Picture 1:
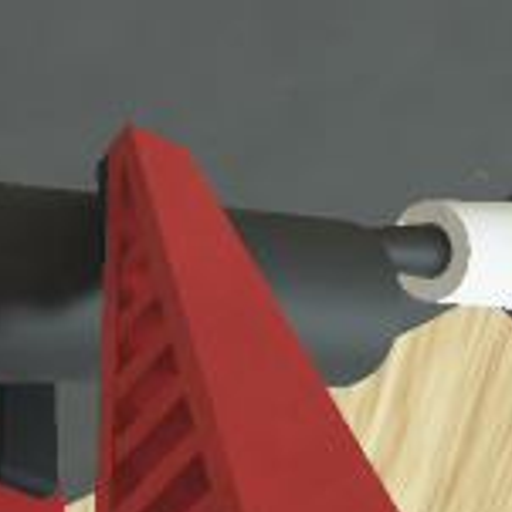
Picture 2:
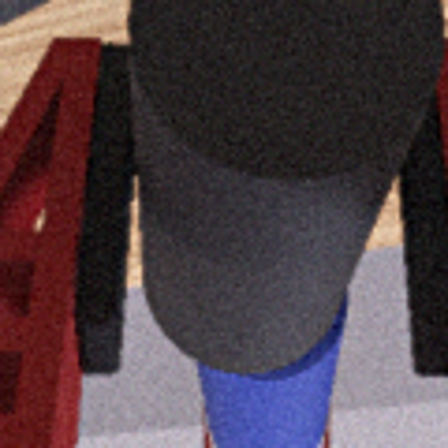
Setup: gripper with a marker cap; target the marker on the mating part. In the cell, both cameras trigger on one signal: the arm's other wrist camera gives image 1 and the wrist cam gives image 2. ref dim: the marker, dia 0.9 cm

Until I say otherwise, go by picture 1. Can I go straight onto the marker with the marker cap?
Not yet. Tilt the marker cap's back end 3 deg away from the viewer, pivoting on its leading end. Move the marker cap 4 mm toward the top of the picture and 2 mm away from the viewer. Then slide it straight on.
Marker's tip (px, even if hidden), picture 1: x=348, y=246
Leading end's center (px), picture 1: x=336, y=303
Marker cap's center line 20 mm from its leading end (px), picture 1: x=145, y=290
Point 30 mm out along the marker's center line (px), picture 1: x=45, y=231
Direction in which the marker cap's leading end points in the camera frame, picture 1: [0.76, 0.15, 0.63]
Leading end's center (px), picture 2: x=243, y=268
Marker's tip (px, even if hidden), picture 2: x=266, y=210
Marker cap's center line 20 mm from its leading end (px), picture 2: x=259, y=179
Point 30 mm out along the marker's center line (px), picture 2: x=265, y=48
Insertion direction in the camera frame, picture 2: [0.02, 0.49, 0.87]
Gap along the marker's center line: 3 mm
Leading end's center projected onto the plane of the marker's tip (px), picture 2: x=244, y=280
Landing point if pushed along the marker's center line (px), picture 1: x=365, y=303

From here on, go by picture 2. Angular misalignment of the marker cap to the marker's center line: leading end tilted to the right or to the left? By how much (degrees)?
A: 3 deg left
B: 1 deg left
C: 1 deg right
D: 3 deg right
A

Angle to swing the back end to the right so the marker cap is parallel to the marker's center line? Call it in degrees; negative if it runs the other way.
-3

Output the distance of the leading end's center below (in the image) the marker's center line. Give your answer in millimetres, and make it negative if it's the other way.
4

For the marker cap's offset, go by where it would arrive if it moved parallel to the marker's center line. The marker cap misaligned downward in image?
Yes
